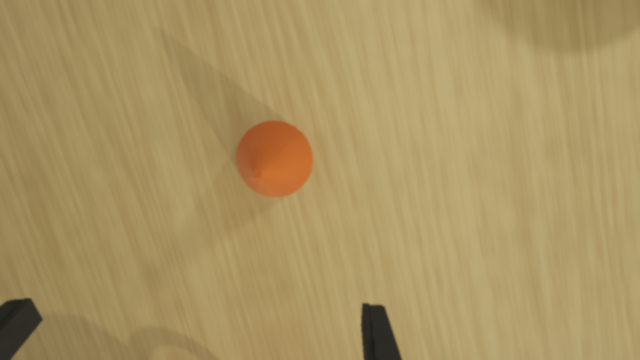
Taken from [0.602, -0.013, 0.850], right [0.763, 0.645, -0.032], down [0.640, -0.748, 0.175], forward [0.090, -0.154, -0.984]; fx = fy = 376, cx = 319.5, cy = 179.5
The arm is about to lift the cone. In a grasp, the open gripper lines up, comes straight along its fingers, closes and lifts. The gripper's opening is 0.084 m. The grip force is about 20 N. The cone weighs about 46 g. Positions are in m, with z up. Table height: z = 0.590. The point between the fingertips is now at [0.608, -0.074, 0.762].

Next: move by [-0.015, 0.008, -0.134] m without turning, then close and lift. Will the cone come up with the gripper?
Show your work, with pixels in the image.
Open fingertips: [195, 170] and [334, 170]
Their height above the table: 0.037 m
Way in: clear.
The fingers overlap it by 0.019 m from their tips.
Width at the pads: 0.022 m
Once gripped, the pads press on it about 25° from head-on.
Weight: about 46 g
Center of mass: [270, 162]
The pads can hold that.
Answer: Yes
